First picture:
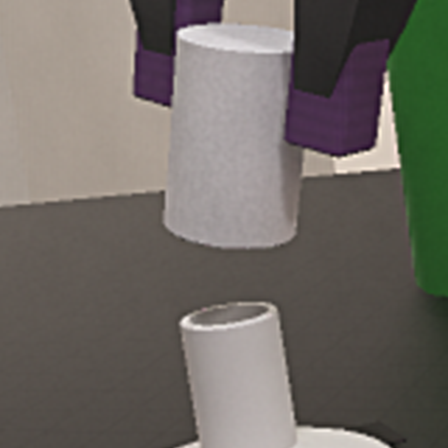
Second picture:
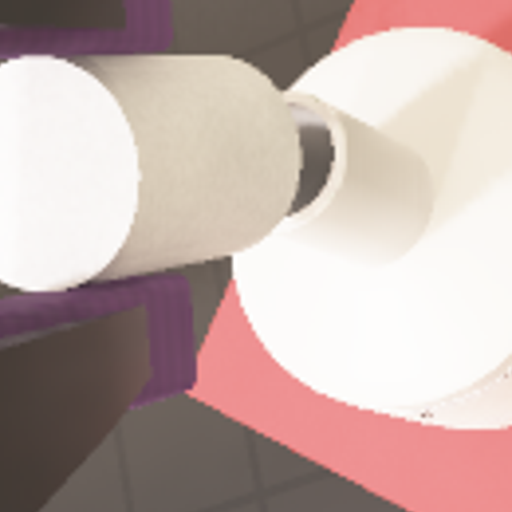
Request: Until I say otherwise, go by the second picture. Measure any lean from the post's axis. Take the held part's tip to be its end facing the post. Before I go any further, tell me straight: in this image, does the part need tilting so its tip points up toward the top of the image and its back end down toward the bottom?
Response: No
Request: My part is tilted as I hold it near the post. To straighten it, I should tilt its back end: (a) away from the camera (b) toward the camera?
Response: a
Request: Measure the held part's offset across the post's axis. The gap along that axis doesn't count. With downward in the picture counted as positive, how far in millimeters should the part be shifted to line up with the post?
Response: -2.2 mm
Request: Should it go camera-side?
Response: No.
